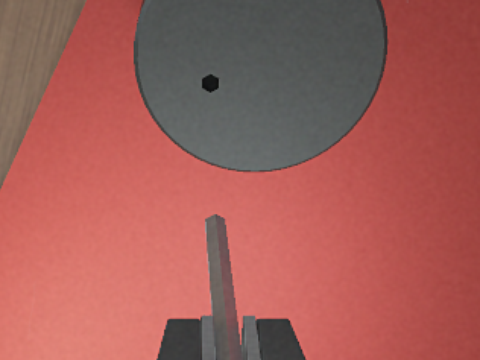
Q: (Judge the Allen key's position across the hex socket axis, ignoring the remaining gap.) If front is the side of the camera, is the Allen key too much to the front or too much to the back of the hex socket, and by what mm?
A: Too much to the back, 6 mm.

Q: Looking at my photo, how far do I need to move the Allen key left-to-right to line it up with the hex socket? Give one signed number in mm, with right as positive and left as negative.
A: +1 mm

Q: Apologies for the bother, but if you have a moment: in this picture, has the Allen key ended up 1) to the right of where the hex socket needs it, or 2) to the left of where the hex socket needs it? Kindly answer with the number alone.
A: 2

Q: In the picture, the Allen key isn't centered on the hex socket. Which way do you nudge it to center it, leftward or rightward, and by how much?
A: Rightward, 1 mm
